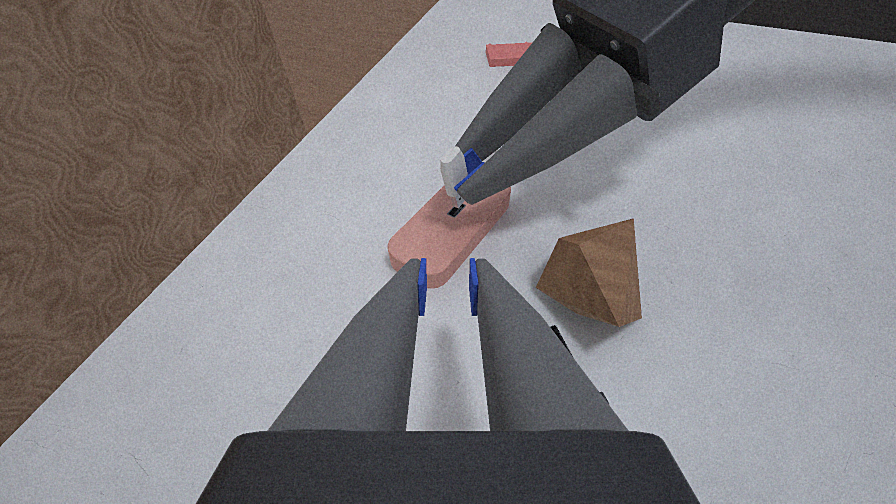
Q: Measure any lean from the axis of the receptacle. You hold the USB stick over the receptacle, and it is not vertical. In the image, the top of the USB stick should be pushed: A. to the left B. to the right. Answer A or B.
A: B
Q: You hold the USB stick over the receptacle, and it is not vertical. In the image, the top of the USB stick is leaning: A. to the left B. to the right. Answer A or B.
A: A
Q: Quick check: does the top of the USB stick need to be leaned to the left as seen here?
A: No.
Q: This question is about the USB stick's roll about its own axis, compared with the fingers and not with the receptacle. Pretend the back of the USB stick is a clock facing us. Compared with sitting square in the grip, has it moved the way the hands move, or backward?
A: It has moved backward, 27°.
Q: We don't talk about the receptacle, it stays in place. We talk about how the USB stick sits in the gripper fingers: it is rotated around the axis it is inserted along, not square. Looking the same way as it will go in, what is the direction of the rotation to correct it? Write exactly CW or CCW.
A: CW
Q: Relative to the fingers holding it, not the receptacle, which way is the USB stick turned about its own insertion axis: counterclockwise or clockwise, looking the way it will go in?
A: Counterclockwise
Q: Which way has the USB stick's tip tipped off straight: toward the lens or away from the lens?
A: Away from the lens, by 4°.
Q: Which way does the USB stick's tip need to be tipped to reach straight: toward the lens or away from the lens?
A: Toward the lens, by 4°.
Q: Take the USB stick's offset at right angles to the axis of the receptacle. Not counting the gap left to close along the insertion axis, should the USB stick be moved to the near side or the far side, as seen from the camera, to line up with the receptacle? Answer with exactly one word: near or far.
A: far
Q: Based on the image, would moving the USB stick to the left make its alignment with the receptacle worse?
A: No
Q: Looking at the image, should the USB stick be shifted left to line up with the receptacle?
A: Yes
